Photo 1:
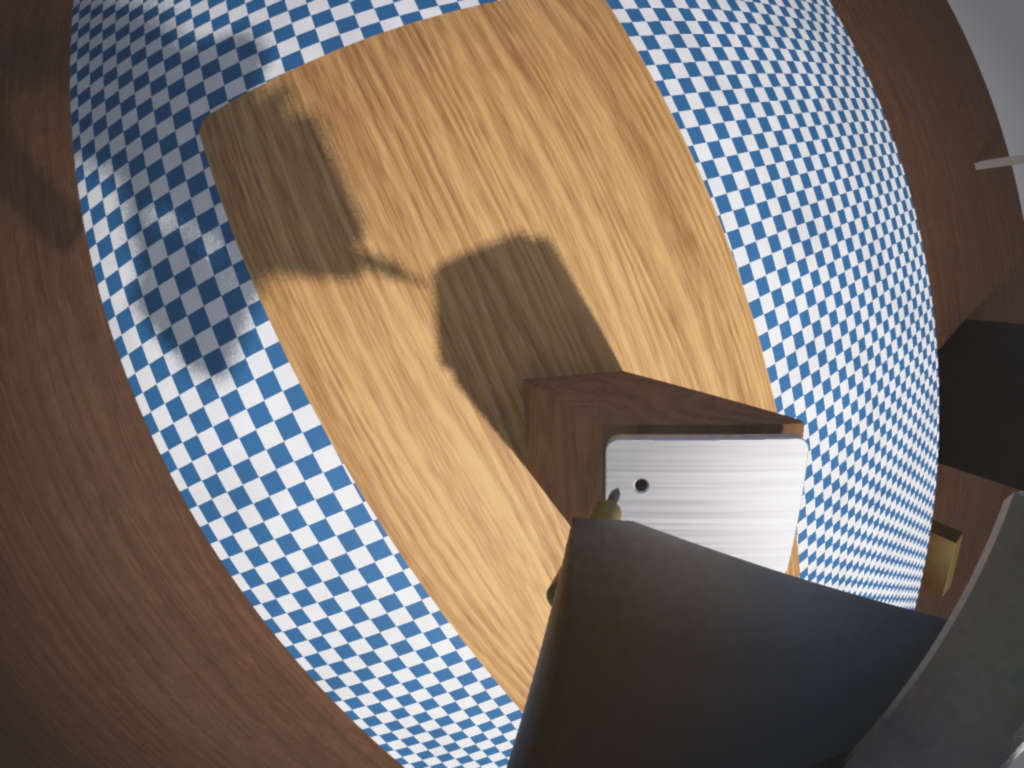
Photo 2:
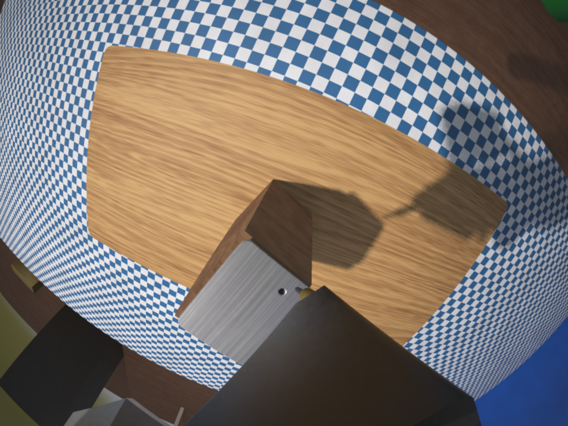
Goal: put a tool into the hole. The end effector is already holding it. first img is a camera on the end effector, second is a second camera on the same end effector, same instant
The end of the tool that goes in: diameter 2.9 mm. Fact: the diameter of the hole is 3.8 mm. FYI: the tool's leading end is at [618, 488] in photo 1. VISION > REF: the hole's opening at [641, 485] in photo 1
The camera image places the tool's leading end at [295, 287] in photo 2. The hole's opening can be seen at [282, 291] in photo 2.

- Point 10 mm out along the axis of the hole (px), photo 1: [640, 499]
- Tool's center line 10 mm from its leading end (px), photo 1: [611, 503]
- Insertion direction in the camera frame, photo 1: [0.29, -0.16, 0.94]
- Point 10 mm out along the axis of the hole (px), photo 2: [286, 298]
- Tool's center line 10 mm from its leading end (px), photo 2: [302, 292]
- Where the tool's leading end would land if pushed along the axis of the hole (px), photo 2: [292, 284]
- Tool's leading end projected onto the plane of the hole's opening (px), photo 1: [619, 480]
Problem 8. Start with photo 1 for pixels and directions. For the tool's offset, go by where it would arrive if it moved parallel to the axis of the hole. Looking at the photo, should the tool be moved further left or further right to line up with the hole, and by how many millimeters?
Further right, 6.6 mm
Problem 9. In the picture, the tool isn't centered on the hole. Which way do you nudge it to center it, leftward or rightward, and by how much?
Rightward, 6.6 mm
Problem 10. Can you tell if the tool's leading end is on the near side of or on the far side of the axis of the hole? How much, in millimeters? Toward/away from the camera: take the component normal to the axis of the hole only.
1.2 mm to the near side
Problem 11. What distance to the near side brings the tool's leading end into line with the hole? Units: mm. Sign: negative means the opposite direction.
-1.2
